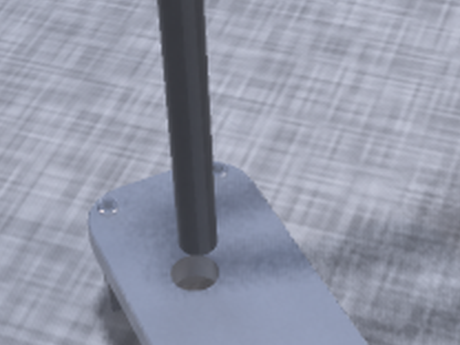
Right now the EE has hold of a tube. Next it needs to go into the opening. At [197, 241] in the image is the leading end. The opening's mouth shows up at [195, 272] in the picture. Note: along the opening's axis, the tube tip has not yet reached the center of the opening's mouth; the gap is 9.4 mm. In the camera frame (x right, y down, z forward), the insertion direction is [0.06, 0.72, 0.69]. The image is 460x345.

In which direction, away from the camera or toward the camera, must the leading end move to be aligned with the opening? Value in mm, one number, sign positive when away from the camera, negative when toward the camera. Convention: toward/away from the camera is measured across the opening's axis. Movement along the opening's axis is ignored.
+1.1

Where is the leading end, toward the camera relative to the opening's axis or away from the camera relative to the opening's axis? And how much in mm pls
toward, 1.1 mm

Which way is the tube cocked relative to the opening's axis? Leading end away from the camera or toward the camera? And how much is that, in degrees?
0 deg
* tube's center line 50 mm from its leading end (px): [181, 12]
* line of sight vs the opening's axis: 43 deg
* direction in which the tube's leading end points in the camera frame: [0.06, 0.72, 0.69]
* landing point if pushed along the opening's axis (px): [200, 276]
